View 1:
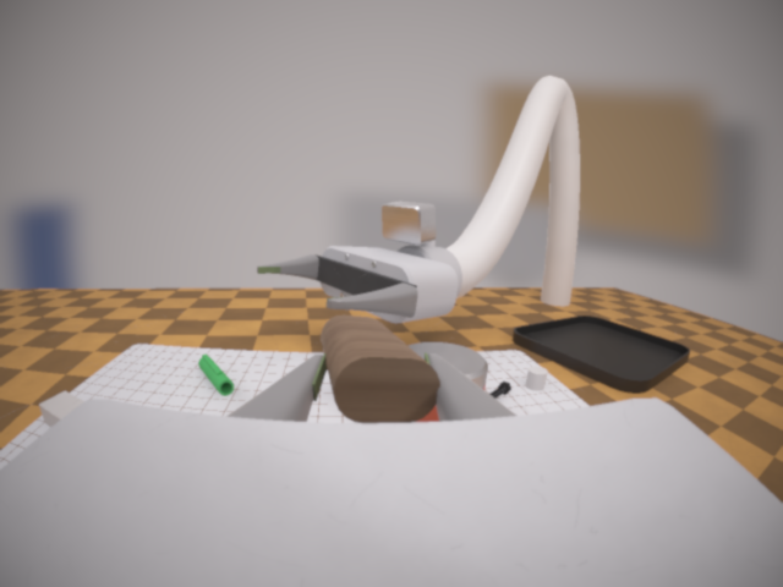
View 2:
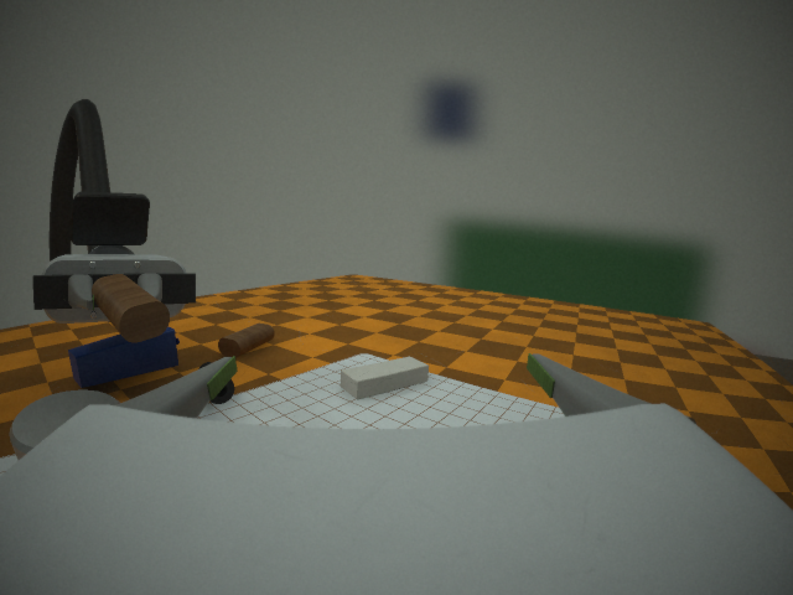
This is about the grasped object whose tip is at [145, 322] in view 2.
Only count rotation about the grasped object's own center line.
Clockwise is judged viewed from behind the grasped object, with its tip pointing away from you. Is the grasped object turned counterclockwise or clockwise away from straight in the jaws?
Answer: Clockwise
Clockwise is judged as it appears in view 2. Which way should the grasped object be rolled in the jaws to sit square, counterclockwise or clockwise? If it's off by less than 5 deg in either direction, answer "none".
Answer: Clockwise
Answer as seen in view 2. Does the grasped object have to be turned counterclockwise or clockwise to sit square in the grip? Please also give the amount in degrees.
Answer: Clockwise, 7.2 deg
